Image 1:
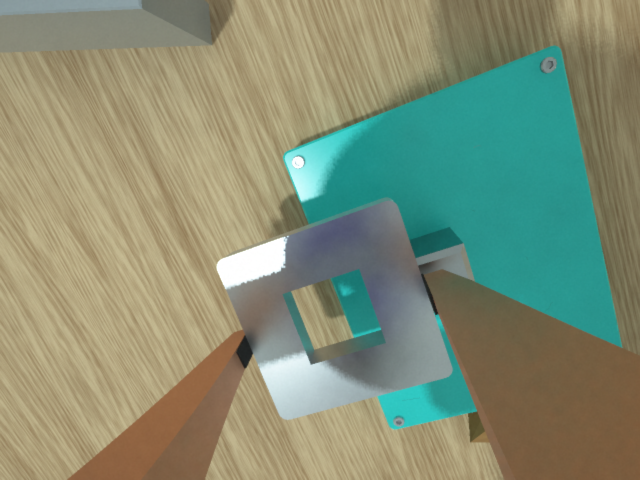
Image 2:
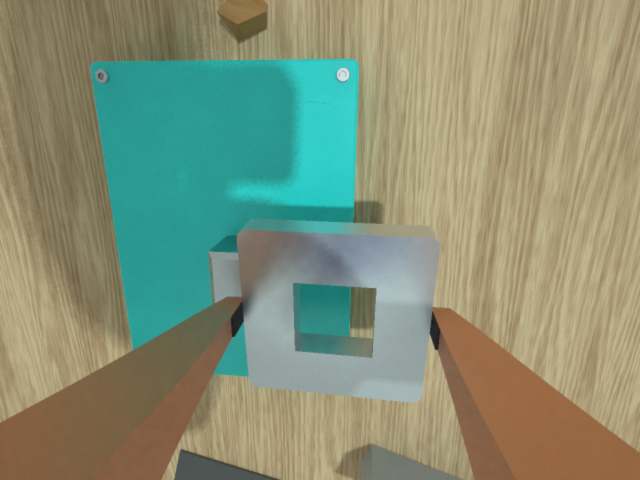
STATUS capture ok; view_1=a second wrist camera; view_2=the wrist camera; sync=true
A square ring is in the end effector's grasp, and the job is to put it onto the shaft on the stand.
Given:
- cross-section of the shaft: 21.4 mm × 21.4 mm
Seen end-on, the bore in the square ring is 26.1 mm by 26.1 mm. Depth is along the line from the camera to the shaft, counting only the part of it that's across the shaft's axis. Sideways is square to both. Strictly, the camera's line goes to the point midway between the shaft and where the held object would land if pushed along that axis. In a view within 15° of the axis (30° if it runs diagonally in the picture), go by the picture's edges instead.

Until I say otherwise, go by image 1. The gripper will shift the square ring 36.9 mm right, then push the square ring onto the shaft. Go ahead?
No. Swing the square ring's back end 5.1° away from the camera, pivoting on its leading end. Then make that move, and slide it straight on.
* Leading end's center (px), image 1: (335, 306)
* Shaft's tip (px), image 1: (442, 283)
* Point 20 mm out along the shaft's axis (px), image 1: (455, 310)
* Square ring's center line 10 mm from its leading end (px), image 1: (334, 317)
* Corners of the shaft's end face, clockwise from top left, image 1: (409, 268), (460, 252), (474, 298), (424, 312)
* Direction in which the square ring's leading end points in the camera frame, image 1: [0.11, -0.20, 0.97]
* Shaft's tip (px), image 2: (236, 282)
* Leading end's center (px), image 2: (336, 304)
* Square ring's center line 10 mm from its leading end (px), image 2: (333, 320)
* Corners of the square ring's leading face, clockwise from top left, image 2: (246, 217), (436, 225), (417, 381), (257, 366)
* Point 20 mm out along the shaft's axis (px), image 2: (217, 307)
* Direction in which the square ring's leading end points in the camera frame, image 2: [0.14, -0.37, 0.92]
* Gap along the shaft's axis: 3.6 mm
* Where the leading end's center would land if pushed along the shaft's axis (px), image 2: (337, 299)
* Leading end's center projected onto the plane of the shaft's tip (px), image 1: (336, 301)
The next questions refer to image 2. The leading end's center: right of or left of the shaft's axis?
Right
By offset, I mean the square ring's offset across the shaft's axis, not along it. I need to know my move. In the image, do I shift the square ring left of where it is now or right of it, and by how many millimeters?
Left of it, 35.7 mm
